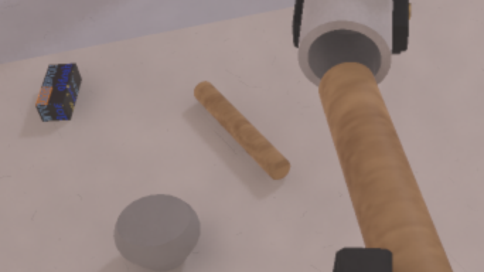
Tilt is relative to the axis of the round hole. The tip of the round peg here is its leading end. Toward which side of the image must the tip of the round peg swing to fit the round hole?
Right
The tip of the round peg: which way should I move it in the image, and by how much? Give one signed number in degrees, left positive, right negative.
-14°
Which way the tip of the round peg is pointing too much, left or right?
It points too much to the left.
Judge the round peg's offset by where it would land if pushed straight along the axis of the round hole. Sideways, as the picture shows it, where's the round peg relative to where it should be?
Too far right
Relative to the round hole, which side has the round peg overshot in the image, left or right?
Right
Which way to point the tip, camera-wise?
Toward the camera.
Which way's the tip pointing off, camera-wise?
Away from the camera.
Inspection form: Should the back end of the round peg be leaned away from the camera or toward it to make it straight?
The back end should be leaned 10° away from the camera.
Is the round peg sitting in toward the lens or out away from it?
out
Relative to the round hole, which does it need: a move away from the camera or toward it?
toward
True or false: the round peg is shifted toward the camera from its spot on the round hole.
False
